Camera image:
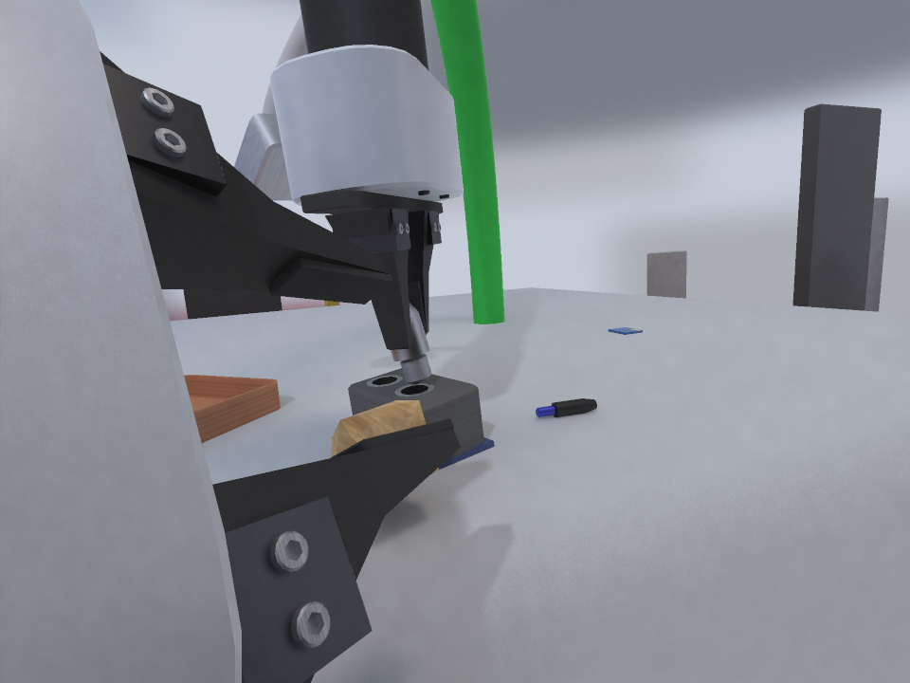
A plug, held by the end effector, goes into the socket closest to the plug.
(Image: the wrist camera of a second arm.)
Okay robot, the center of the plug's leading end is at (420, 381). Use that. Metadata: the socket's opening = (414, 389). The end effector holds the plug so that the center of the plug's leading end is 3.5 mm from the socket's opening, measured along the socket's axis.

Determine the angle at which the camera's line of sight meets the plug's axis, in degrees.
78
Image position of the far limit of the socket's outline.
(414, 385)
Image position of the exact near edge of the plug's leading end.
(420, 383)
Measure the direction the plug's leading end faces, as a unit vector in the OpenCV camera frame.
[0.28, 0.95, 0.14]
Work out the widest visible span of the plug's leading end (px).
19
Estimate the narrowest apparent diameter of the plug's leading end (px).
4
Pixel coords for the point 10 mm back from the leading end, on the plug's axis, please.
(414, 362)
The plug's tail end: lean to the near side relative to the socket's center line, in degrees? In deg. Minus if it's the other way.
-5
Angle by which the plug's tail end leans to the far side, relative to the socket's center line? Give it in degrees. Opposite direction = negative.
+5
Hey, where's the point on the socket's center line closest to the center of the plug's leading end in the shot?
(413, 383)
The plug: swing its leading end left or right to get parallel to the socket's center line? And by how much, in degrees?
9° left
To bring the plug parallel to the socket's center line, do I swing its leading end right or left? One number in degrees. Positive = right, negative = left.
-9
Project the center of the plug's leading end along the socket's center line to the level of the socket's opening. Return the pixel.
(421, 387)
